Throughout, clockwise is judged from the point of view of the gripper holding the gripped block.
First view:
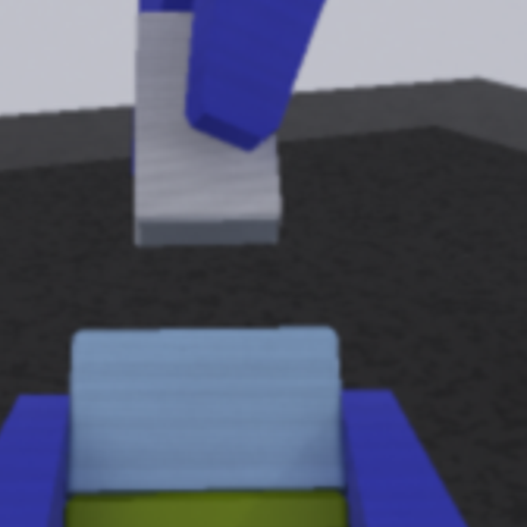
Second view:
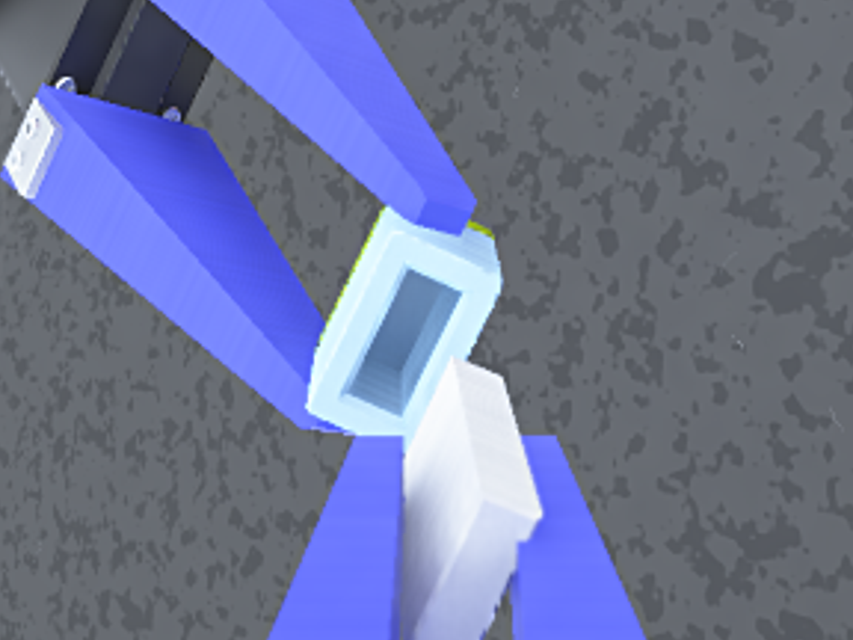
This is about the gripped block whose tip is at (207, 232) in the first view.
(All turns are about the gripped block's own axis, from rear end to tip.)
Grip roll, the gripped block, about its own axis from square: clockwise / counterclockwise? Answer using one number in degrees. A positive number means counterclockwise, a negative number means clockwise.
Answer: -25
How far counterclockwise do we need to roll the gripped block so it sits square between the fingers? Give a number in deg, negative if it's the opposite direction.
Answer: +25
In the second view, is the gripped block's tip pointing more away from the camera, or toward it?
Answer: Away
